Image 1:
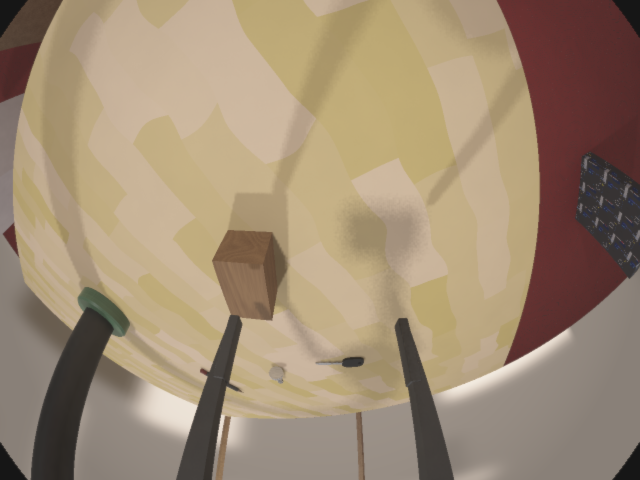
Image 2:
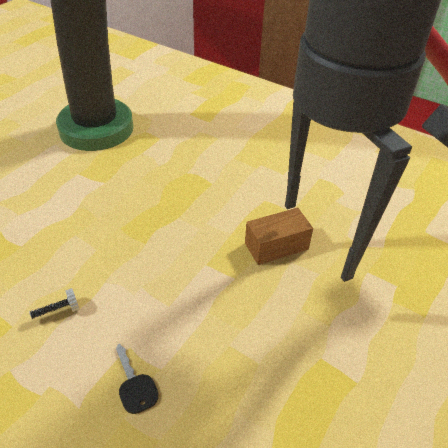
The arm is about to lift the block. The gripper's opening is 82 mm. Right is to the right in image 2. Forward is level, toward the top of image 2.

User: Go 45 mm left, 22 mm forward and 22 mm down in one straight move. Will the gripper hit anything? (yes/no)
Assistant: no
